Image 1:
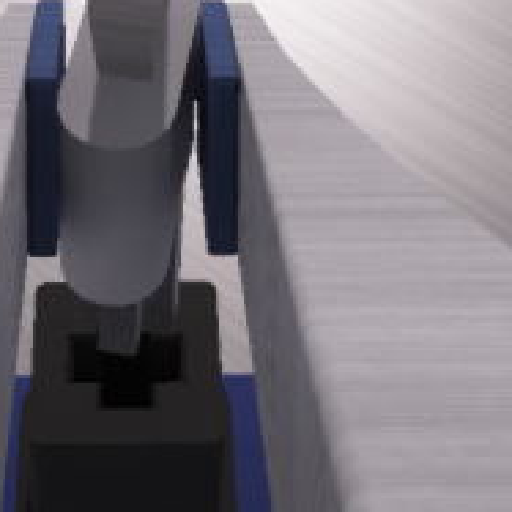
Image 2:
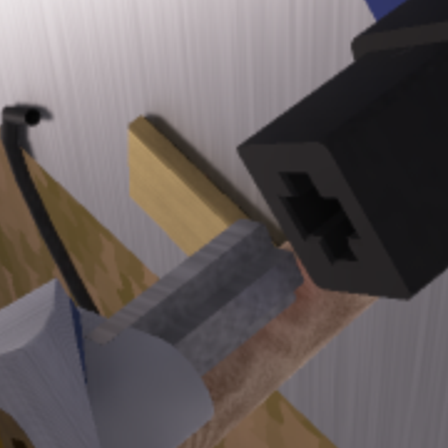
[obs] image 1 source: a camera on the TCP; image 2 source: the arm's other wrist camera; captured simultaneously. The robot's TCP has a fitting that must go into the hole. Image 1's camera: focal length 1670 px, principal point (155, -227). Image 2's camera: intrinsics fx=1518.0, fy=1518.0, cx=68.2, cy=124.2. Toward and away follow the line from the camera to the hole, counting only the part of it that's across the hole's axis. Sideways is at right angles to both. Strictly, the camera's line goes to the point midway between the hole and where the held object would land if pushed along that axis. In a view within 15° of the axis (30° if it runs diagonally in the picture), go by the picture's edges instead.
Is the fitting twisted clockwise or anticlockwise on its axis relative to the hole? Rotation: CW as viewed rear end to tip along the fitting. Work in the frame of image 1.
clockwise
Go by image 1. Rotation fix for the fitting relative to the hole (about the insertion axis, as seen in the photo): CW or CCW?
CCW
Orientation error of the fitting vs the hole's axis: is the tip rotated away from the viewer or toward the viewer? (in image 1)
away
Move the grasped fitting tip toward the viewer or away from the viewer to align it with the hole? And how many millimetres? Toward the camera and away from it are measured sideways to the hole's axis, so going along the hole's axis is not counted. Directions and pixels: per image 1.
toward, 0.1 mm
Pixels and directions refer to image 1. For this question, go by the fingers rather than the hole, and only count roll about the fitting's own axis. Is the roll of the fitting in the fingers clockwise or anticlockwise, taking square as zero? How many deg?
clockwise, 11 degrees
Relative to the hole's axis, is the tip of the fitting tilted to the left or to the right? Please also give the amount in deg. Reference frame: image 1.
left, 1 degree
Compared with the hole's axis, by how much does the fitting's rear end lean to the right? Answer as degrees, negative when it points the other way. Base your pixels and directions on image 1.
1
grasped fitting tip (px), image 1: (126, 312)
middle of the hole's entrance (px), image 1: (126, 358)
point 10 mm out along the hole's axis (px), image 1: (126, 288)
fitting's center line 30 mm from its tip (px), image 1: (132, 94)
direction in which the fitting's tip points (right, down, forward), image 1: [-0.03, 0.78, 0.62]
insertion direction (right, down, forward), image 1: [-0.01, 0.82, 0.57]
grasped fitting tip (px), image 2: (270, 257)
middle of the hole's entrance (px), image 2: (319, 220)
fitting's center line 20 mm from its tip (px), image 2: (114, 380)
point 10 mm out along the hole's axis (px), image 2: (243, 278)
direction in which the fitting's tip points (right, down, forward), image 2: [0.76, -0.52, 0.40]
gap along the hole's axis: 6.5 mm
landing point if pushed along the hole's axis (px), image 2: (319, 220)
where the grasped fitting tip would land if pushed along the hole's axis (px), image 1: (126, 357)
